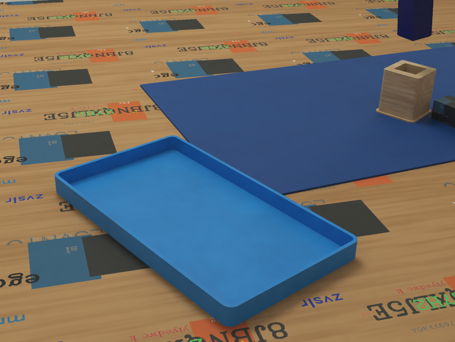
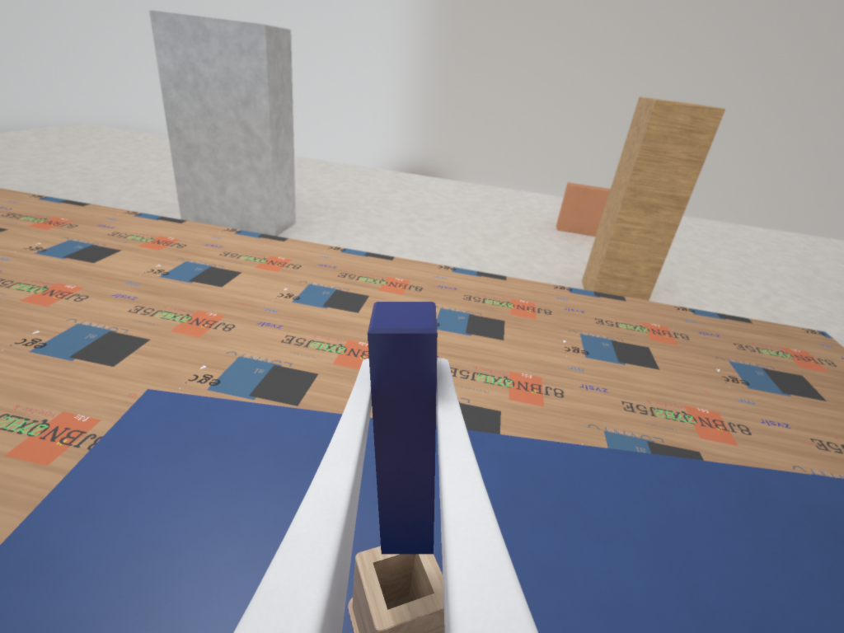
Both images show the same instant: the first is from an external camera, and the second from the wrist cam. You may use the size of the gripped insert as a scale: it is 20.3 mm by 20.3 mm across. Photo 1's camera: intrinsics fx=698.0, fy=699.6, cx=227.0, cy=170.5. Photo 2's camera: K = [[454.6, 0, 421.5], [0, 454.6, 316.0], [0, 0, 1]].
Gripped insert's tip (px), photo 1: (414, 36)
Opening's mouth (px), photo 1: (410, 68)
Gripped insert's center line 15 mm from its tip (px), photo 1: (414, 19)
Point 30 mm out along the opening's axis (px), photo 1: (415, 35)
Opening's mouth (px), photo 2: (402, 577)
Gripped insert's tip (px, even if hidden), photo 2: (408, 533)
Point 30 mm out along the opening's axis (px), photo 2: (409, 534)
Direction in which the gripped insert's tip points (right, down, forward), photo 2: [0.00, 0.89, 0.46]
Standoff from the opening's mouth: 29.1 mm
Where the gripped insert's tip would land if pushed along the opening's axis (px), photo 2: (401, 575)
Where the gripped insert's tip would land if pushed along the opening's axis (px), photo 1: (409, 68)
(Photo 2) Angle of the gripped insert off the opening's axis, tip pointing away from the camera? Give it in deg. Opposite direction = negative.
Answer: -1
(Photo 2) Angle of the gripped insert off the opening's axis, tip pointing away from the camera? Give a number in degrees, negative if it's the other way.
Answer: -1
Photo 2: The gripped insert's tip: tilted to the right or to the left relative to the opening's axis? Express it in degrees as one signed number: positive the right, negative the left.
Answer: 7
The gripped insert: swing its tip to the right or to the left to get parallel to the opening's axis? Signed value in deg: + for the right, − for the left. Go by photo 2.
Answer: -7
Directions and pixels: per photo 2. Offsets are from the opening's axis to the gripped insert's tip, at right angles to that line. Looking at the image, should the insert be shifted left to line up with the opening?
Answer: No
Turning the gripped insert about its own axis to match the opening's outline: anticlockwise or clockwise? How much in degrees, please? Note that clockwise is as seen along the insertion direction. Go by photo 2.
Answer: 22° anticlockwise
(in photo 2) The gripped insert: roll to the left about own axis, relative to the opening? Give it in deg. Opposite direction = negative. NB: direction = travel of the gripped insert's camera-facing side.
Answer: 22
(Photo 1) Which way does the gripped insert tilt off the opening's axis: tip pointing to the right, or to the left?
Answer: Right
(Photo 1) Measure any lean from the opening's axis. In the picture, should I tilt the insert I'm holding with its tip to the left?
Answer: Yes
